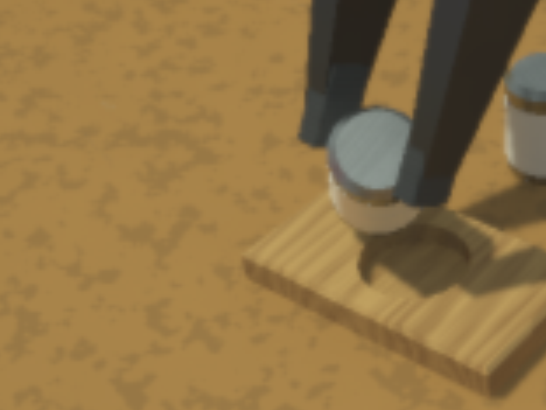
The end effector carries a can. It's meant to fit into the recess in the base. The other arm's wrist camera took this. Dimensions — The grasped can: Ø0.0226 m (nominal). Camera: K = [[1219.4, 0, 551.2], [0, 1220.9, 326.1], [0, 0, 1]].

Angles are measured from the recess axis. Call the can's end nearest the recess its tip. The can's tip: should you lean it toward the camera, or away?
toward

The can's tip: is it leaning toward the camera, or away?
away

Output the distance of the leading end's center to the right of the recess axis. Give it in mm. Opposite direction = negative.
-6.8

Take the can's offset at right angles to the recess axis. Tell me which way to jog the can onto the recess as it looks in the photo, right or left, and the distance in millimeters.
Right, 6.8 millimeters

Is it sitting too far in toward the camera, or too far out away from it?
Too far out away from it

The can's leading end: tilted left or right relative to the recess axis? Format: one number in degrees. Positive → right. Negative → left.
-3

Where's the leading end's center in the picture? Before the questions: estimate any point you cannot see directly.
(378, 195)

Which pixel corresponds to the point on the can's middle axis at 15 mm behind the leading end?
(378, 173)

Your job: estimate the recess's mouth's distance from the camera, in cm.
29.6 cm

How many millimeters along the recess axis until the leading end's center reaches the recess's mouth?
7.7 mm

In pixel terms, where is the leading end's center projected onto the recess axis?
(411, 235)

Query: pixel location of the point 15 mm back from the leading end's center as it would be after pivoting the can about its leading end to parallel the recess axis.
(371, 144)

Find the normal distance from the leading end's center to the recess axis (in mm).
18.3
